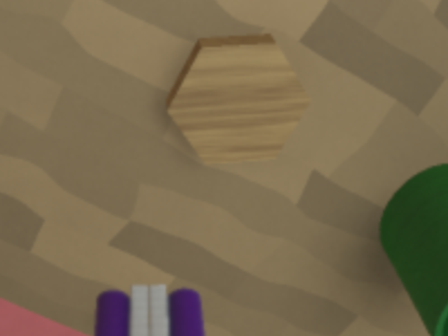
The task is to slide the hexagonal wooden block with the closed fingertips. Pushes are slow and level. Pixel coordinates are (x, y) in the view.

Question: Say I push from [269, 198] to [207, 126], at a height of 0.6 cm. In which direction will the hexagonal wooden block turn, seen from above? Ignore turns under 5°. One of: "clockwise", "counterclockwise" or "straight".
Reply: clockwise
